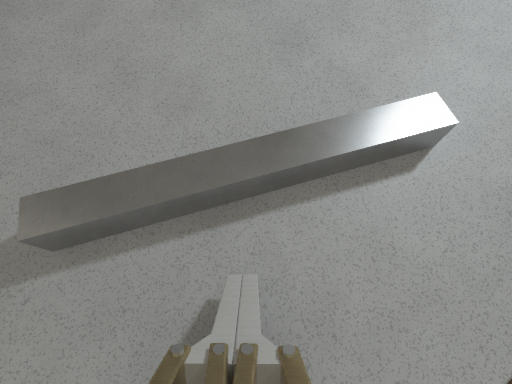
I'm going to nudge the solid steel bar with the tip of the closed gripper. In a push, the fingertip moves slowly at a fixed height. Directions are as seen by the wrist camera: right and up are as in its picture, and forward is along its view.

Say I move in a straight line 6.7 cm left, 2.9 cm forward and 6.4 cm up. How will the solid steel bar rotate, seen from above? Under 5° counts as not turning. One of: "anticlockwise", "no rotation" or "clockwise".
clockwise

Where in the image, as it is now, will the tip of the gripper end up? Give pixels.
[144, 175]

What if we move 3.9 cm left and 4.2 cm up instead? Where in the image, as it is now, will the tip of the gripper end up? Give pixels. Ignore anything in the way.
[173, 211]

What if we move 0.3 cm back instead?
[242, 288]

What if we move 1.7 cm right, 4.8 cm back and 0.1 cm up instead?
[281, 328]

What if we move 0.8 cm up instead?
[242, 273]
